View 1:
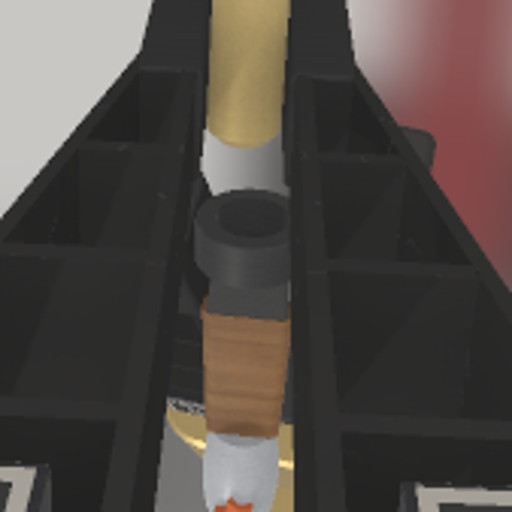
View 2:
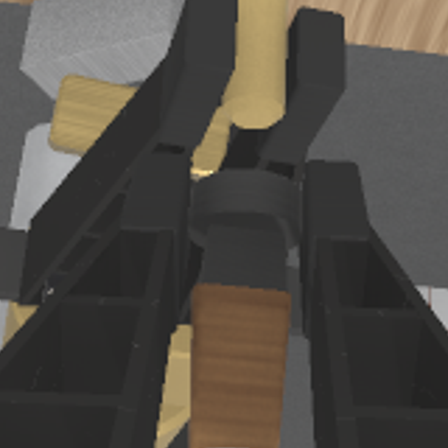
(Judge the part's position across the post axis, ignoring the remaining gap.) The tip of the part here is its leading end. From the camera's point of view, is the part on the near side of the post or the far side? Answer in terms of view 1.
The far side.
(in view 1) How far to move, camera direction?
8.7 mm toward the camera.
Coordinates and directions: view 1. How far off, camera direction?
8.7 mm too far from the camera.
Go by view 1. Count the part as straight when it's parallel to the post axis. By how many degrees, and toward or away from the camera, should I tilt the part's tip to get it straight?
2.2 degrees, away from the camera.
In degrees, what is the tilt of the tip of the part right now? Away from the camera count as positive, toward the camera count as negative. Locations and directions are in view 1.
-2.2°
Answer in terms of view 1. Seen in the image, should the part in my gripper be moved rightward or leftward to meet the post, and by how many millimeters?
Leftward, 2.6 mm
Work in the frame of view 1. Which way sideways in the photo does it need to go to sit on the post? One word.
left
